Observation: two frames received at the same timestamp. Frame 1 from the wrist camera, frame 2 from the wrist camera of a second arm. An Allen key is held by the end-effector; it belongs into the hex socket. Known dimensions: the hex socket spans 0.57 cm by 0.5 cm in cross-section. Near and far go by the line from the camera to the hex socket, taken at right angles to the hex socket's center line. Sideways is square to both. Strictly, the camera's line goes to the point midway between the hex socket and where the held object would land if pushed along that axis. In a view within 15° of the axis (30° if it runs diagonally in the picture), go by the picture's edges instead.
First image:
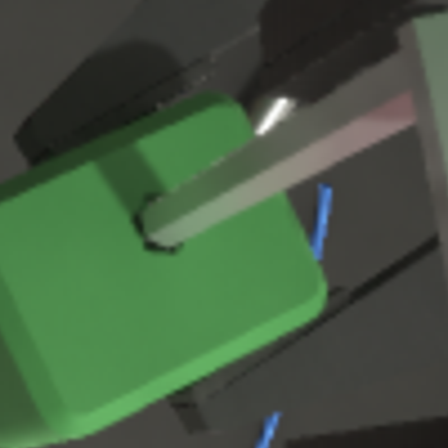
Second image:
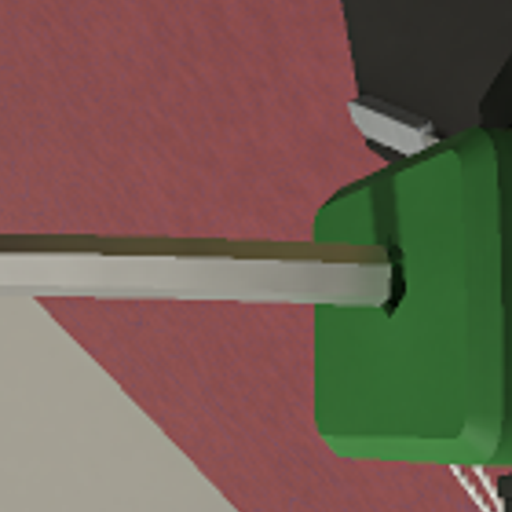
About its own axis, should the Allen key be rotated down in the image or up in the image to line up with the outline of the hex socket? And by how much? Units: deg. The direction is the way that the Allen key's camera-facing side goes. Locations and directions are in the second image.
Up, 17°
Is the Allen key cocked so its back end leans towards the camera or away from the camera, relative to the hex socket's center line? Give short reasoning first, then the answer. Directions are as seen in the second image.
Tip at [385, 276]
20 mm back along its center line: [145, 267]
If it were straight, that would be at [150, 265]
The difference has a component of 6.4 px away from the camera
At about 2.98 px/mm, that's 6.4 / 2.98 = 2.1 mm
Its back end leans asin(2.1 / 20) = 6° that way, so its tip points towards the camera
So: Away
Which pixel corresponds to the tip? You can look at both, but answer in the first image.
[163, 223]
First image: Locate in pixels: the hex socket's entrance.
[161, 223]
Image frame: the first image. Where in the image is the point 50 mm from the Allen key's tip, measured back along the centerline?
[369, 105]
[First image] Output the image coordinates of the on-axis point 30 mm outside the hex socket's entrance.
[299, 149]
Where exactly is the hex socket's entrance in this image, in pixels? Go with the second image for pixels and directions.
[389, 276]
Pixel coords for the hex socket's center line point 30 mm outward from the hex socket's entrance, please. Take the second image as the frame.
[28, 261]
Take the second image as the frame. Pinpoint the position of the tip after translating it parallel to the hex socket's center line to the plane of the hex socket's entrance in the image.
[389, 276]
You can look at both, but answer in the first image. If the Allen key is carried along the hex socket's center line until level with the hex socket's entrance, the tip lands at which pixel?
[161, 223]
